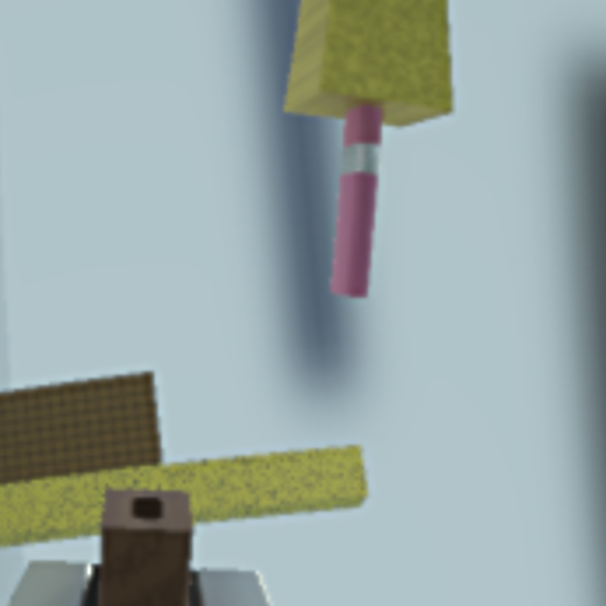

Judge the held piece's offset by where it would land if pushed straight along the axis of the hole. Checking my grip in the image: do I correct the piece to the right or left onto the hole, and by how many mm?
Left, 17.6 mm
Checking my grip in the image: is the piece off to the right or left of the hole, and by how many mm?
Right, 17.6 mm
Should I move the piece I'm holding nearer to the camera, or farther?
I should move it nearer.
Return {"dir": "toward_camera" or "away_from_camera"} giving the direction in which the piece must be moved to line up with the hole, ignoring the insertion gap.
{"dir": "toward_camera"}
